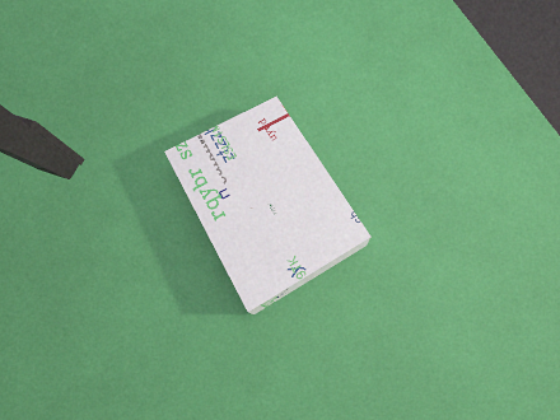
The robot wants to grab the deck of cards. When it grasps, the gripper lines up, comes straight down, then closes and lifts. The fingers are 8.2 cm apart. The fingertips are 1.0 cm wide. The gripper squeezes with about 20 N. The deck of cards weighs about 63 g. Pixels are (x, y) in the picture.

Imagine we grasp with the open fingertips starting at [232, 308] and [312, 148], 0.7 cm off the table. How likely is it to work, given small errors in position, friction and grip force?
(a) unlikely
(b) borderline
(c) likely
b
